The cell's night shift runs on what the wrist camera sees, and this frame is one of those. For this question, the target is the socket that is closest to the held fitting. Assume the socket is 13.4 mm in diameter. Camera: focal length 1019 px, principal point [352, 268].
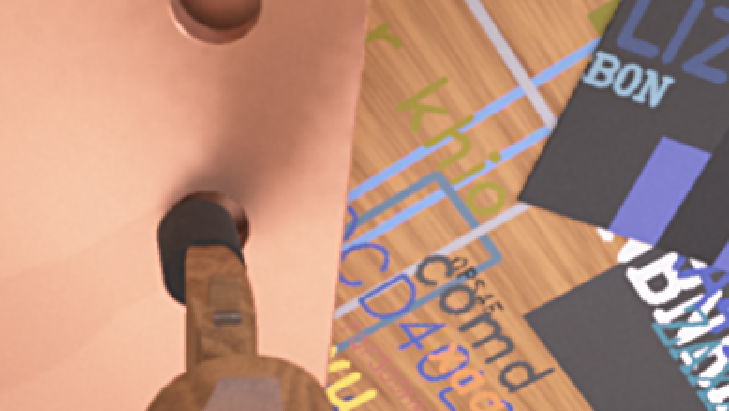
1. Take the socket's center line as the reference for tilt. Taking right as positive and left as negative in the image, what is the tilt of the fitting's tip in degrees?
-13°

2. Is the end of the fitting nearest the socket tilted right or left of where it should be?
left

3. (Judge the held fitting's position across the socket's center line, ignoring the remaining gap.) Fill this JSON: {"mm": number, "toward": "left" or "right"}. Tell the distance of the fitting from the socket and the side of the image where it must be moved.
{"mm": 1.8, "toward": "right"}
